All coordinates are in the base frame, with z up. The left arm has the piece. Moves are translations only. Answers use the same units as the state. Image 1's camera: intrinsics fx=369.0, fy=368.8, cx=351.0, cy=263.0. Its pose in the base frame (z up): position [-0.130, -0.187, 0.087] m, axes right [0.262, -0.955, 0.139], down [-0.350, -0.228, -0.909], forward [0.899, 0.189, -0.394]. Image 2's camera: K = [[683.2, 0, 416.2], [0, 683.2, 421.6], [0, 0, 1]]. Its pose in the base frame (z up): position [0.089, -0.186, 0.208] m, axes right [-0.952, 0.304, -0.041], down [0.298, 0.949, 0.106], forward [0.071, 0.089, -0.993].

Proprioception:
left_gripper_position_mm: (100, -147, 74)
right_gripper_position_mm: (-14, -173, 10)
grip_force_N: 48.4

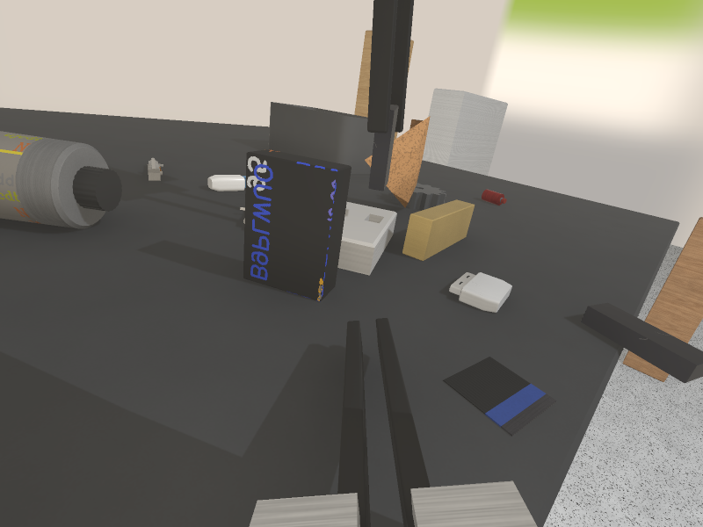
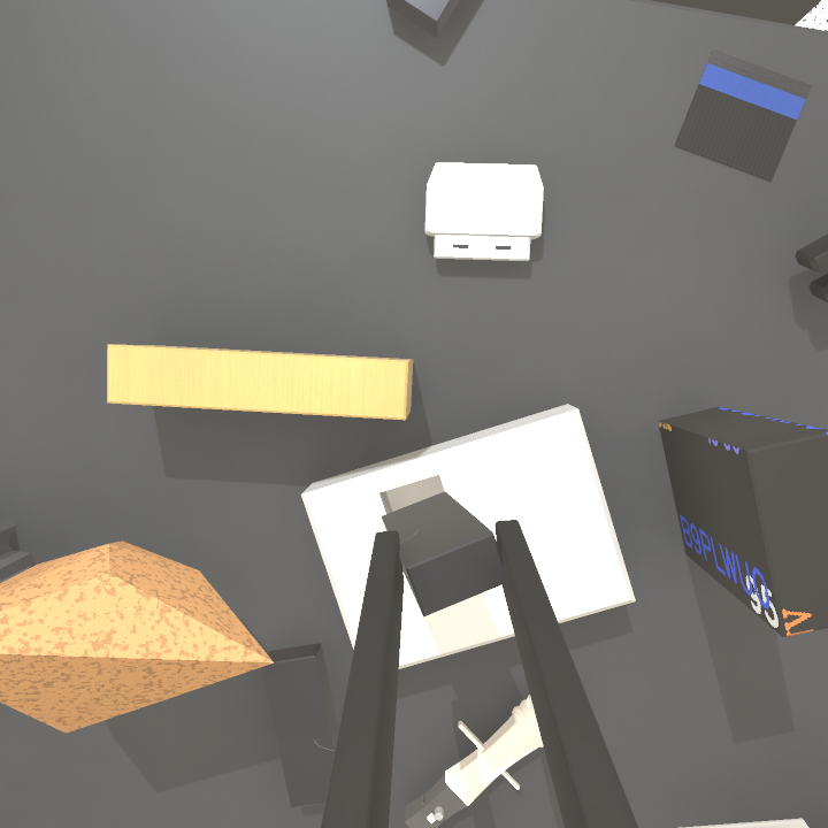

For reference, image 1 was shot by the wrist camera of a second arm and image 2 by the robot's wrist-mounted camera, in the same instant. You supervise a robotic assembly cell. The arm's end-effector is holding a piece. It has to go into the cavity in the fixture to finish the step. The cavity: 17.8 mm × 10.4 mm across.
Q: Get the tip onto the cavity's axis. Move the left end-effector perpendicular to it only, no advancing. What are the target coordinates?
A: (102, -148, 74)
